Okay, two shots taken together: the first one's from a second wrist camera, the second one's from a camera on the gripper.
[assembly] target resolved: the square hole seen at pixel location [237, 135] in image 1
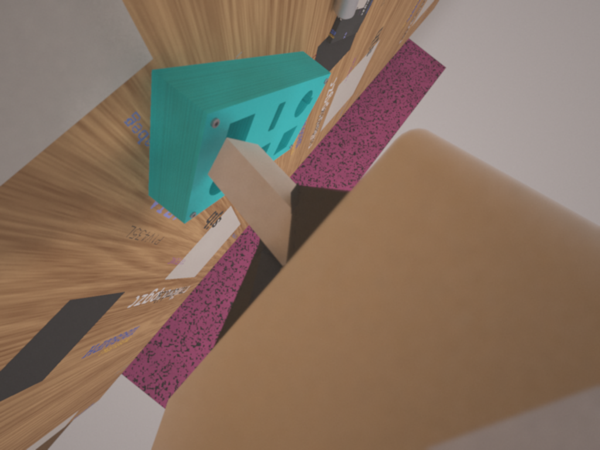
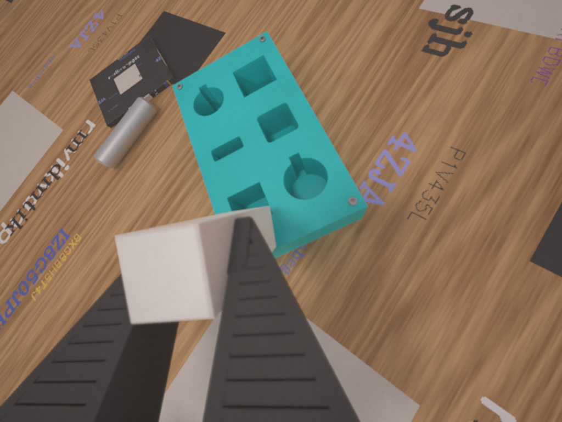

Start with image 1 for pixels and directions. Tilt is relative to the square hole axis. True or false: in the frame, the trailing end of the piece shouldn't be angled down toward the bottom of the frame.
True

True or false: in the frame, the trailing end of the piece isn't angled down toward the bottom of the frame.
False

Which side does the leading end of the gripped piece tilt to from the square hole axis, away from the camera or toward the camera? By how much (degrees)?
away, 17.2°

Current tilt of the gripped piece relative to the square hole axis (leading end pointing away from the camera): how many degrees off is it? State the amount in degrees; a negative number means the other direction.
17.2

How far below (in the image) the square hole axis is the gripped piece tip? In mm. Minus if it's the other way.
11

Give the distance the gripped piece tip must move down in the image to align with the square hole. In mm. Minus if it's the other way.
-11

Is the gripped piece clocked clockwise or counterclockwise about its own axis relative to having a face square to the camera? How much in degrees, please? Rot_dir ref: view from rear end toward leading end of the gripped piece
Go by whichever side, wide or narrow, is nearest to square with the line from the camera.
counterclockwise, 29.3°

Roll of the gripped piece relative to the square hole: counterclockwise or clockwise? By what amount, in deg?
clockwise, 18.0°

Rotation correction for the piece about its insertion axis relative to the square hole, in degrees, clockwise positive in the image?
-18.0

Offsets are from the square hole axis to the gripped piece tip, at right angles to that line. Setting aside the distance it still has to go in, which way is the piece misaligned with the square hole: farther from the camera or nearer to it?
Nearer
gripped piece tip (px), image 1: (232, 158)
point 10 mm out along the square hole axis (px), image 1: (252, 146)
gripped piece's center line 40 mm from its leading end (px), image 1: (282, 214)
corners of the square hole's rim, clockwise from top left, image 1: (230, 123), (255, 113), (244, 144), (220, 157)
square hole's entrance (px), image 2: (249, 205)
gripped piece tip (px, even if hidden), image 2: (253, 228)
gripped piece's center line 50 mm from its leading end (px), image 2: (206, 253)
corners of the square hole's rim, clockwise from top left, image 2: (226, 197), (259, 181), (273, 214), (238, 230)
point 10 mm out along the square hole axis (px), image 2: (242, 200)
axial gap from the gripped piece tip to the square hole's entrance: 10 mm
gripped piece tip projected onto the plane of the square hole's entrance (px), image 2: (259, 231)
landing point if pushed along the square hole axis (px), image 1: (217, 145)

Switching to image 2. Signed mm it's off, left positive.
-7 mm
